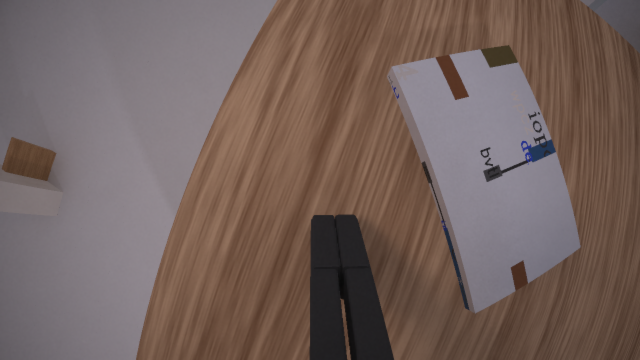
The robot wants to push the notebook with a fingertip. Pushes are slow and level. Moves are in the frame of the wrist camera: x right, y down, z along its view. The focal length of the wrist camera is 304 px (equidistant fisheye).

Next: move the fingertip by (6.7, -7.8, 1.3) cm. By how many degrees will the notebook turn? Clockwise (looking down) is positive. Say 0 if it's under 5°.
30
